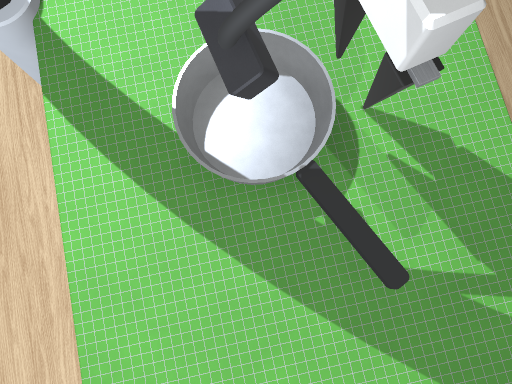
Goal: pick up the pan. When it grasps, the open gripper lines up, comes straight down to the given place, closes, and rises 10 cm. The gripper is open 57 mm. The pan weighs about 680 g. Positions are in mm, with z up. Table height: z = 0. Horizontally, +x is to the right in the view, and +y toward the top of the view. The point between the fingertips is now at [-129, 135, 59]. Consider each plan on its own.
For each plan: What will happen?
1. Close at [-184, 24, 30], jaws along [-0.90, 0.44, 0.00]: A finger hits the pan on the way in.
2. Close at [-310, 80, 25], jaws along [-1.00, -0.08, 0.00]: It swings in the fingers, since they grip too far from its center of mass.
